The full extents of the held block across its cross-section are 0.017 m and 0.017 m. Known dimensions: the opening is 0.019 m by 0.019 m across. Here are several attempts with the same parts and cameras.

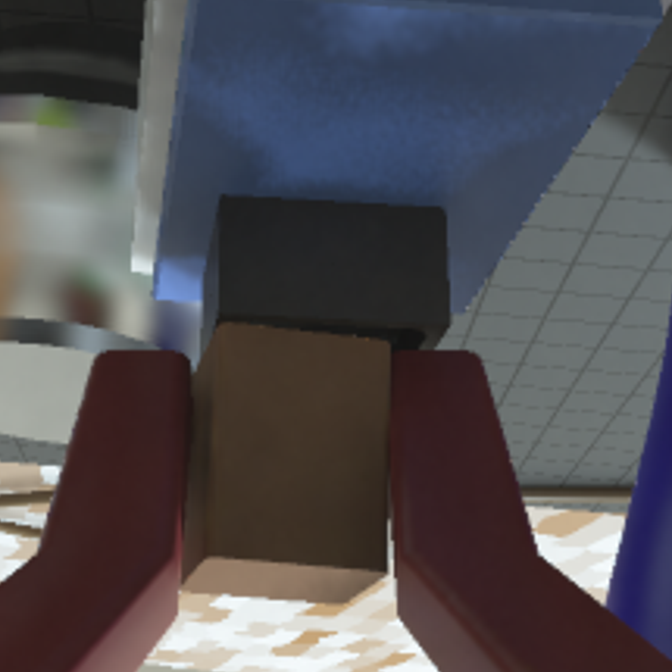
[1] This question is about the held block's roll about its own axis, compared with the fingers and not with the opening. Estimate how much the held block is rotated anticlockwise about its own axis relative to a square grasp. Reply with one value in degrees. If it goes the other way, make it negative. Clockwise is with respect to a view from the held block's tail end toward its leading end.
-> -12.9

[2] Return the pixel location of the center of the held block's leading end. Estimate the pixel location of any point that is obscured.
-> (288, 359)

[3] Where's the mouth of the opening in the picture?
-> (317, 358)

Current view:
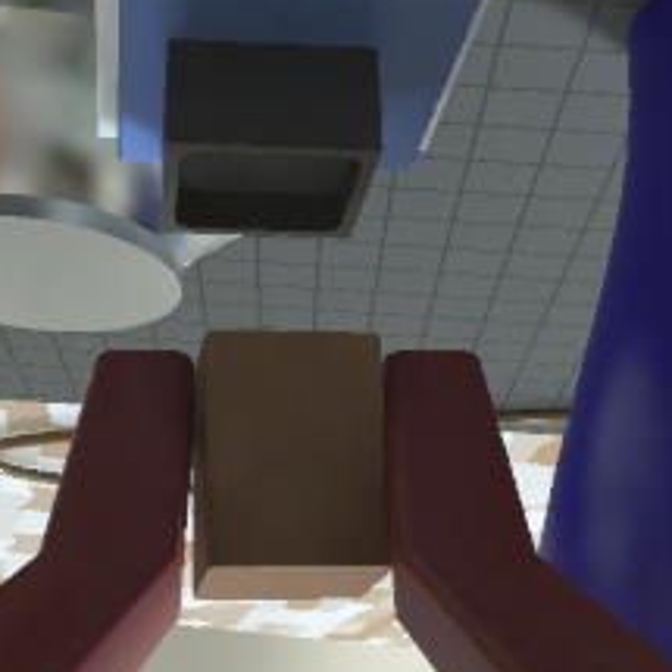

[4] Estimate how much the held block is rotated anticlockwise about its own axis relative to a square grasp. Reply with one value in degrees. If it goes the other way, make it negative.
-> -8.7

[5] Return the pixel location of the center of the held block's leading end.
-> (282, 359)

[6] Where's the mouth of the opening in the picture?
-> (264, 194)

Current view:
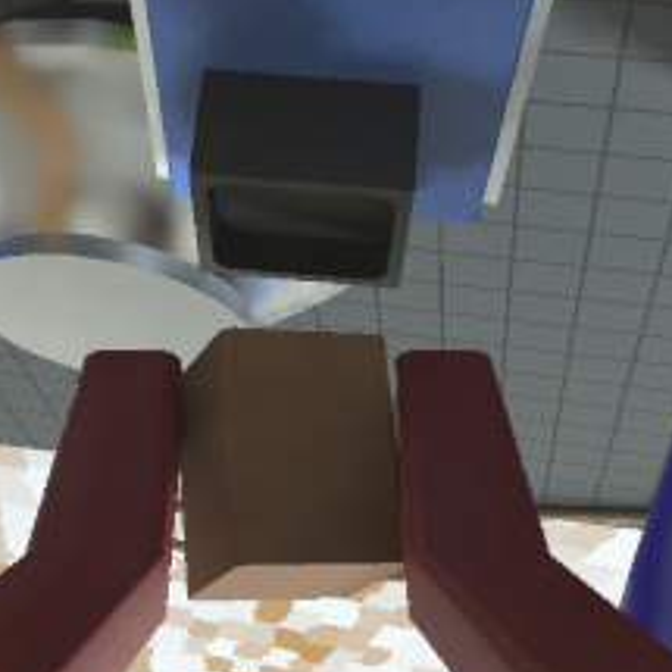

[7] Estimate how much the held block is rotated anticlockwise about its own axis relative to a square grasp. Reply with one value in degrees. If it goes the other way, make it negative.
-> -20.0

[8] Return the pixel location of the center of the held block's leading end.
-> (277, 360)

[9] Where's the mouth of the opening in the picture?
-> (300, 234)
